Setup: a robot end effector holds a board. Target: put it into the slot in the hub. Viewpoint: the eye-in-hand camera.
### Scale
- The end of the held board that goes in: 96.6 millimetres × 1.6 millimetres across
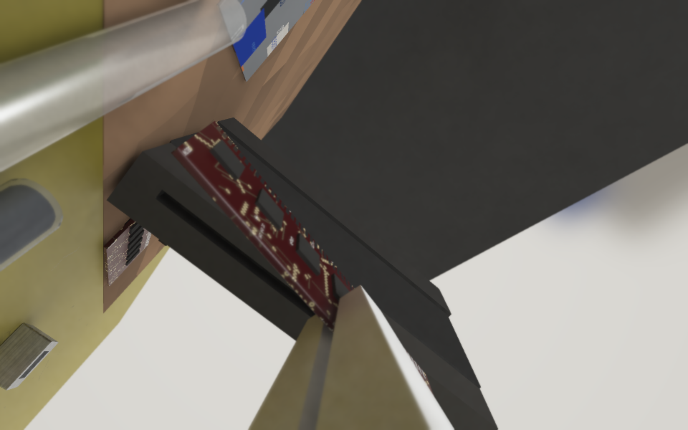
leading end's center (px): (331, 265)
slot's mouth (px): (293, 297)
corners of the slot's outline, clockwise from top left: (164, 191), (414, 383), (406, 390), (157, 200)
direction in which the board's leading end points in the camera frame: [-0.07, -0.34, 0.94]
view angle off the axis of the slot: 27 degrees
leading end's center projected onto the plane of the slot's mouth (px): (332, 253)
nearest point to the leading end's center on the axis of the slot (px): (290, 311)

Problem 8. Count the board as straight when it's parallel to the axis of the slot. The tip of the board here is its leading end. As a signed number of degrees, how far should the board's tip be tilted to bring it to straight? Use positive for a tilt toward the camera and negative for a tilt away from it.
-4°

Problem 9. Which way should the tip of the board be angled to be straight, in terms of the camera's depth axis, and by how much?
Away from the camera, 4°

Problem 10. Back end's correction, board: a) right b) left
b

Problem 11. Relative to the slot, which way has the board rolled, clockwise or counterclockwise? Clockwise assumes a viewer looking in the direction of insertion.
clockwise

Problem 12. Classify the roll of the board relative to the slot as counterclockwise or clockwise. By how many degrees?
clockwise, 13 degrees

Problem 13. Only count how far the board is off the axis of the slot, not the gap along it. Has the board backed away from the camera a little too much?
No

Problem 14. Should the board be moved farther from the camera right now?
Yes
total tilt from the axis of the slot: 6 degrees
